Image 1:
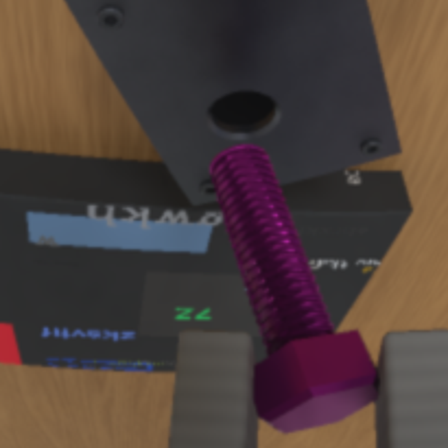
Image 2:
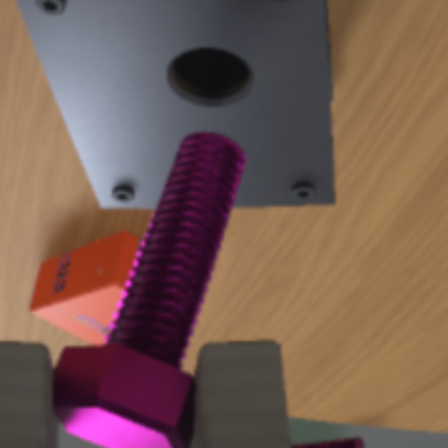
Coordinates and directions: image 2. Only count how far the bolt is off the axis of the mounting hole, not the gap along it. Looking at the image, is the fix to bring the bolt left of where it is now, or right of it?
The fix is to bring it left.
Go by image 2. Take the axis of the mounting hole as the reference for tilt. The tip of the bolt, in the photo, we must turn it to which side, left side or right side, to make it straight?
left
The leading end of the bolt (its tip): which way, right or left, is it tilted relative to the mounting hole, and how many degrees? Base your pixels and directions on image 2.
Right, 10°
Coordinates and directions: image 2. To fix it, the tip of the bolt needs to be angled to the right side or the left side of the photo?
It needs to be angled to the left side.
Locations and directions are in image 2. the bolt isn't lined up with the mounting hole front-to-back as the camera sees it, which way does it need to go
forward, toward the camera
